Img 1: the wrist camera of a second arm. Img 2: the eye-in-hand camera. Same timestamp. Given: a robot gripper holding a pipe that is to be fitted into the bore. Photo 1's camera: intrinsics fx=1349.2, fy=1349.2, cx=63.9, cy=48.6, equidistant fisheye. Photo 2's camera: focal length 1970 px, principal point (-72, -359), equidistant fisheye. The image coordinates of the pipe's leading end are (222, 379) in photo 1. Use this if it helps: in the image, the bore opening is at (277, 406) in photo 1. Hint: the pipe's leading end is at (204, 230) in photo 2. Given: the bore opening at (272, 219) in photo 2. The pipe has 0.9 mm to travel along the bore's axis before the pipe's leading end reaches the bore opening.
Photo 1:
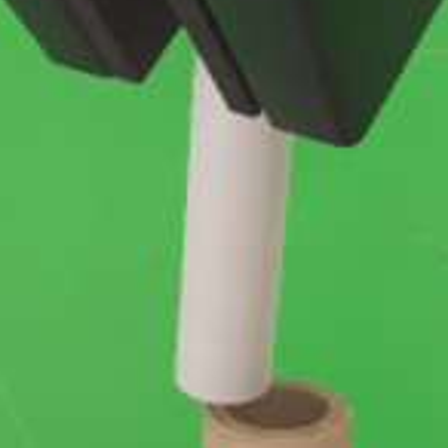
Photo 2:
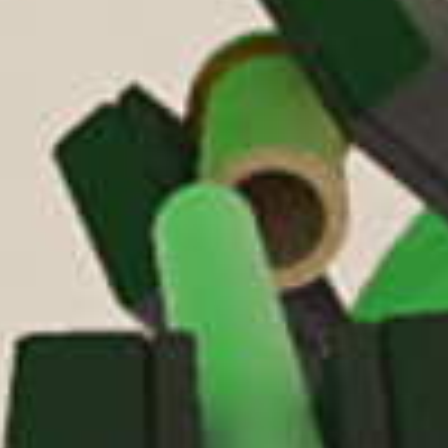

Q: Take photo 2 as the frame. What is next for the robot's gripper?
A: Tilt the pipe's rear end 7 degrees left, pivoting on its leading end. Move the pipe 4.2 mm right. Then push it straight in.
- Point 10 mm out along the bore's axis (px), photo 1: (280, 261)
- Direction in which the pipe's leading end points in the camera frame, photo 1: [-0.02, 0.96, 0.28]
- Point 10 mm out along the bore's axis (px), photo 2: (273, 276)
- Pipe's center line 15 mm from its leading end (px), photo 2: (227, 329)
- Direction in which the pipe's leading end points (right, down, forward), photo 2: [0.05, -0.08, 1.00]
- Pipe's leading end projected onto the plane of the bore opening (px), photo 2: (205, 225)
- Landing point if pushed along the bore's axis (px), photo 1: (222, 392)
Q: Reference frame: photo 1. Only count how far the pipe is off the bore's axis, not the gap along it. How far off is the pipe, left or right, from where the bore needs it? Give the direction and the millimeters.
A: 3.6 mm left
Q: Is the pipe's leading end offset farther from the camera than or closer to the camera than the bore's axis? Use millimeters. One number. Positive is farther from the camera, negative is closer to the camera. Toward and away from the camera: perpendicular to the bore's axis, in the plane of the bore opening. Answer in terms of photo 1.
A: 2.1
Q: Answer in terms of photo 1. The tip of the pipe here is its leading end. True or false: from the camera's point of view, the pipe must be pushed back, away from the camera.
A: False
